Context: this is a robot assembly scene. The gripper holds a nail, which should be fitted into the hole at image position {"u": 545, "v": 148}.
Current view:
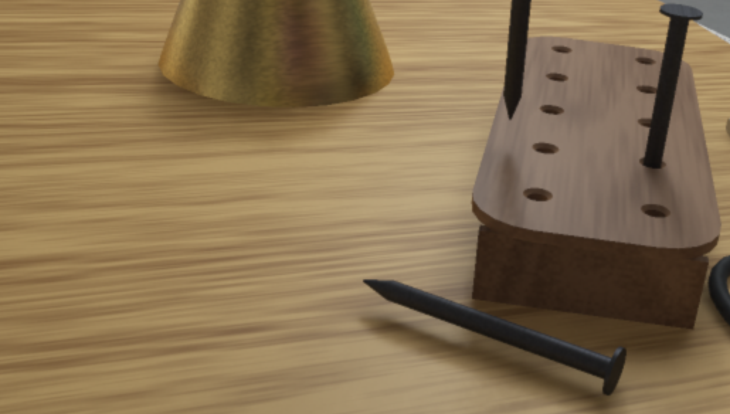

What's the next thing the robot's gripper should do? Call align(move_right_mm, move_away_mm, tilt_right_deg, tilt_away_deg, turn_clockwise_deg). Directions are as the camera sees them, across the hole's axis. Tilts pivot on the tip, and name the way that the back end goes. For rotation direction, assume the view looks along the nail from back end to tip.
align(10.4, -2.2, 1, 10, 0)
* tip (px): (510,119)
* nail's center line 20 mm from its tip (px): (516,52)
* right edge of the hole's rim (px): (555,149)
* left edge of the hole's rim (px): (535,147)
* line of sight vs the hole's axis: 67 degrees
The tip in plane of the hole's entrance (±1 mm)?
no
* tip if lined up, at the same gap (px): (548,127)
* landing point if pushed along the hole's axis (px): (507,140)
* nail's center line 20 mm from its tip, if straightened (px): (518,47)
